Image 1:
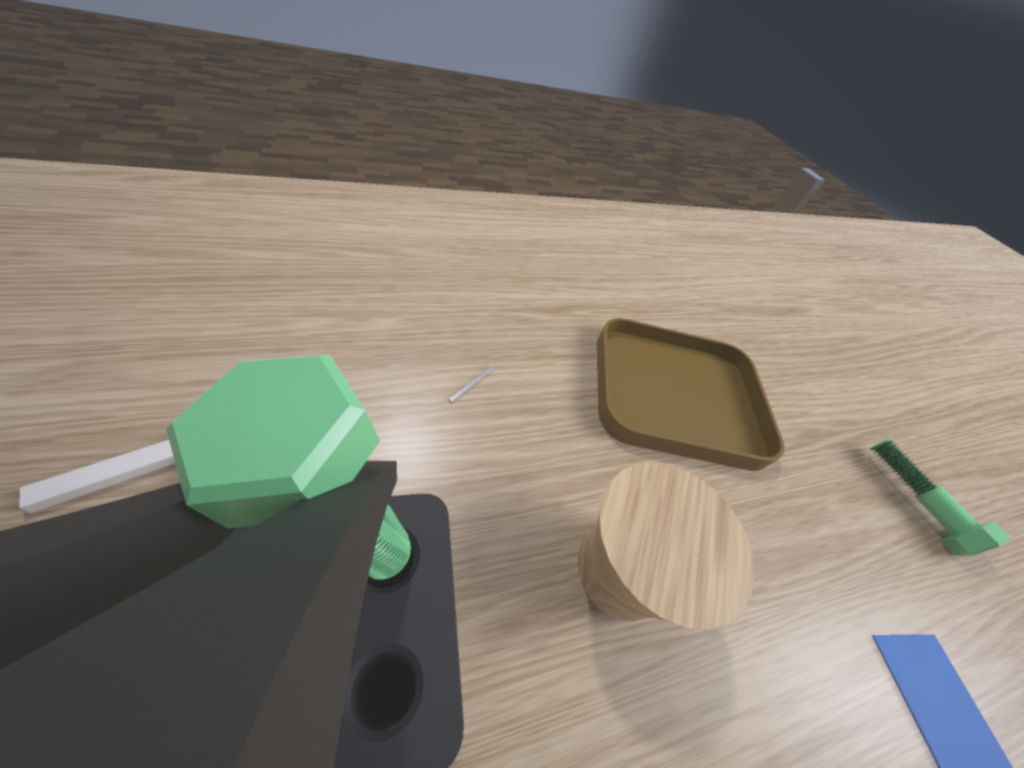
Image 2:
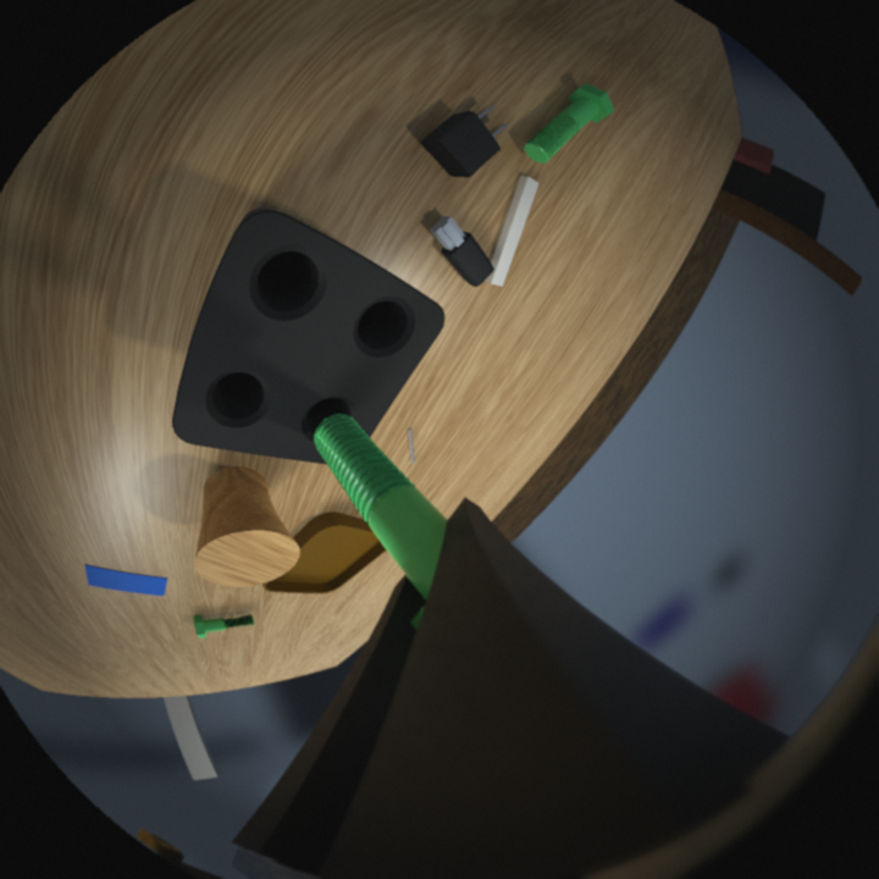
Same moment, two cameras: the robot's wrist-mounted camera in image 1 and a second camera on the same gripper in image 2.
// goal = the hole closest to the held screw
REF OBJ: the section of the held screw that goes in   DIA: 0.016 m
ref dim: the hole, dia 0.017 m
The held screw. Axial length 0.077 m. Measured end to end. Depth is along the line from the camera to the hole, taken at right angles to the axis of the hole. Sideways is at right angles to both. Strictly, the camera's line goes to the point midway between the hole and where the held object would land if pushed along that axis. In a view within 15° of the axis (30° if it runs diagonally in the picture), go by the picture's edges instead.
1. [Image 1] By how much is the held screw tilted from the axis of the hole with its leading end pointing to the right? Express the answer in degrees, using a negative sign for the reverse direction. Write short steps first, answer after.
Leading end at [385, 552]
50 mm back along its center line: [326, 485]
If it were straight, that would be at [371, 484]
The difference has a component of 44.8 px to the left
At about 5.39 px/mm, that's 44.8 / 5.39 = 8.3 mm
Its rear end leans asin(8.3 / 50) = 10° that way, so its leading end points to the right
Answer: +10
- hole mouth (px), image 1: [386, 557]
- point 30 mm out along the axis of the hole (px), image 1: [380, 526]
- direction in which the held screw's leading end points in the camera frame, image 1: [-0.02, 0.61, 0.79]
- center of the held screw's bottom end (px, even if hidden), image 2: [335, 433]
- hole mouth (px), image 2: [330, 421]
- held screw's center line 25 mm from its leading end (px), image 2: [369, 478]
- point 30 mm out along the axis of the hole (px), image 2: [360, 484]
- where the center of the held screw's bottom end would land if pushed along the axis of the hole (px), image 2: [329, 420]
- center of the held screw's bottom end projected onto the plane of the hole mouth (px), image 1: [386, 558]
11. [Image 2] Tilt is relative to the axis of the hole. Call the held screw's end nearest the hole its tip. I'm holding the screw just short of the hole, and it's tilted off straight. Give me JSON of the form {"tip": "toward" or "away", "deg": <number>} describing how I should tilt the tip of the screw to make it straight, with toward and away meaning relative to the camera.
{"tip": "toward", "deg": 6}
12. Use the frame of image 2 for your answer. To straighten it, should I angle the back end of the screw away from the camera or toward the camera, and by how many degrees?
Away from the camera, 6 degrees
